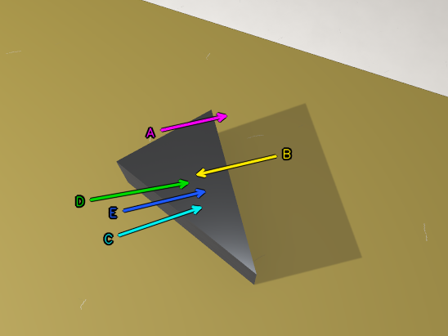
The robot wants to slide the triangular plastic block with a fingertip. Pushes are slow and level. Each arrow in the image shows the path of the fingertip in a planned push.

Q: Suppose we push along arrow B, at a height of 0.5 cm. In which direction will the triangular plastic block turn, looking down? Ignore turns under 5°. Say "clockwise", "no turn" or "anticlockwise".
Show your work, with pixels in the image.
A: The push goes from (275, 156) to (197, 174).
In the image, it goes mostly left.
The center of mass is at (195, 187). Projected to the push's height, it's at (196, 194).
The push's line passes above the center of mass.
Pushing left, above the center of mass, turns it counterclockwise.
Answer: anticlockwise
